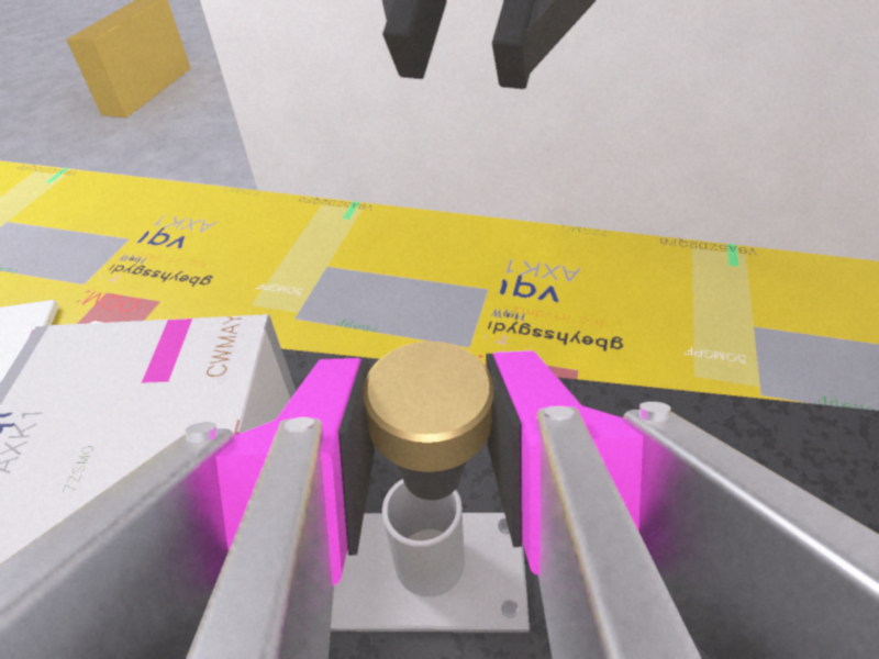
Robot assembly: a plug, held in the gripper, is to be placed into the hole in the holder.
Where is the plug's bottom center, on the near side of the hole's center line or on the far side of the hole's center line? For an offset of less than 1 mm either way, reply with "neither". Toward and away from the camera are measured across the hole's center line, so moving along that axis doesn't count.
near side
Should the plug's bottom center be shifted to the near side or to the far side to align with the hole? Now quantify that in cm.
far side, 0.65 cm
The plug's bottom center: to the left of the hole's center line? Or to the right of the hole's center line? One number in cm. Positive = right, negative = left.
0.38
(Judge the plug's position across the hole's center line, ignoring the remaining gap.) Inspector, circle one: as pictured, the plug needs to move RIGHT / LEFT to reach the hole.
Left
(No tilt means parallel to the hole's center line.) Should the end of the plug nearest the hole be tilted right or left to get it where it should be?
right
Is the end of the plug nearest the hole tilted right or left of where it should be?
left
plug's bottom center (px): (432, 473)
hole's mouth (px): (421, 507)
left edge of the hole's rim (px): (387, 512)
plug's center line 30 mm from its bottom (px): (428, 395)
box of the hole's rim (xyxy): [387, 477, 456, 540]
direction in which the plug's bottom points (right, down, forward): [0.01, 0.71, 0.70]
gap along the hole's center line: 2.73 cm
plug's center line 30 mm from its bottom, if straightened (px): (423, 397)
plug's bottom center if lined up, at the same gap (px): (413, 453)
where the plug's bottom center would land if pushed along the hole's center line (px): (438, 526)
